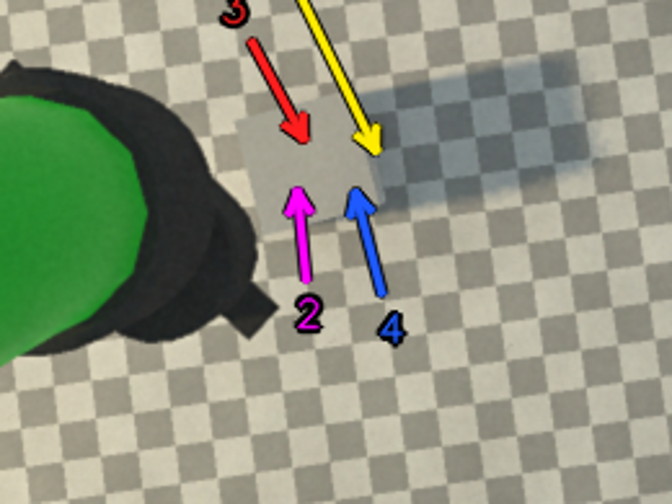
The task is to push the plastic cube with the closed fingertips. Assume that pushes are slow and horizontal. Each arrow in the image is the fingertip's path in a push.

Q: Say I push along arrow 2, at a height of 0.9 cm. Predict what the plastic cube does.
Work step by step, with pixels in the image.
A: The push goes from (306, 279) to (297, 191).
In the image, it goes mostly up.
The center of mass is at (312, 162).
The push's line passes left of the center of mass.
Pushing up, left of the center of mass, turns it clockwise.
Answer: It slides, and turns clockwise by about 25° (seen from above).
